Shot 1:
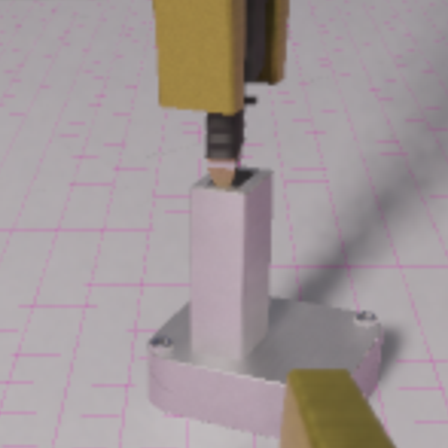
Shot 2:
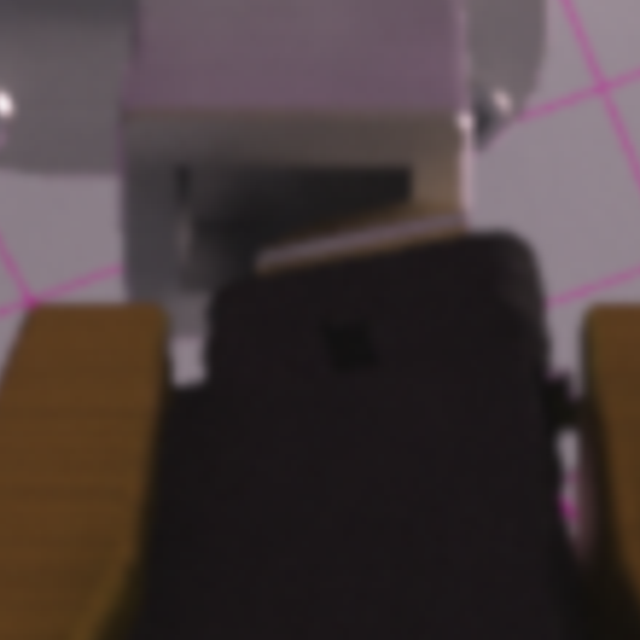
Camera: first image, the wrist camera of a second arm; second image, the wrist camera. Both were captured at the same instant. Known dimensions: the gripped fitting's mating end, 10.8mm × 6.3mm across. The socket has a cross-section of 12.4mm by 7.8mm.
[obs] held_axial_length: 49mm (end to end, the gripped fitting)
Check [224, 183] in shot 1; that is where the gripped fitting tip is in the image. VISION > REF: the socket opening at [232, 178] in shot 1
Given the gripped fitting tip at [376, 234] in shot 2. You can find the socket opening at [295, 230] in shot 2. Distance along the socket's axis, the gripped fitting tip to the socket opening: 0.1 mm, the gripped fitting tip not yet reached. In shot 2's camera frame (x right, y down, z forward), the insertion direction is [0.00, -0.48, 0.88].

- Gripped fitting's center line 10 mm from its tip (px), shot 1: [225, 141]
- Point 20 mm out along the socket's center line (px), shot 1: [233, 93]
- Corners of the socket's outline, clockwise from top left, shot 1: [206, 184], [226, 168], [257, 172], [237, 188]
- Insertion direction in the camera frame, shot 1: [0.05, 0.89, 0.45]
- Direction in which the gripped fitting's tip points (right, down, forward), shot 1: [0.05, 0.89, 0.45]
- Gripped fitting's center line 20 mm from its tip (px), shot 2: [376, 439]
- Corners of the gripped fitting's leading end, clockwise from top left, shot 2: [321, 219], [418, 199], [430, 248], [335, 268]
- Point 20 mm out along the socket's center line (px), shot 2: [283, 436]
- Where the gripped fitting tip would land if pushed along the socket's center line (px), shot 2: [376, 232]
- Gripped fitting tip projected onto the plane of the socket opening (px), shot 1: [224, 183]
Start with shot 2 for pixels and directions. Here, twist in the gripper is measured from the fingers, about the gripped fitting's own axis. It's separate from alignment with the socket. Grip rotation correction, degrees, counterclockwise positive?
-13.1°
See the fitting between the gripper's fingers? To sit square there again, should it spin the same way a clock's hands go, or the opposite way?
It should spin the same way as a clock's hands, by 13.1°.
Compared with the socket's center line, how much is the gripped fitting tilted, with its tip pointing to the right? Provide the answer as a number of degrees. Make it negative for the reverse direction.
0.0
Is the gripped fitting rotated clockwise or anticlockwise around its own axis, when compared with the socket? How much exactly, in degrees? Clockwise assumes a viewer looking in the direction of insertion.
13.1° anticlockwise
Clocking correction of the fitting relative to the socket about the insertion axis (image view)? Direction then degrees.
CW 13.1 deg
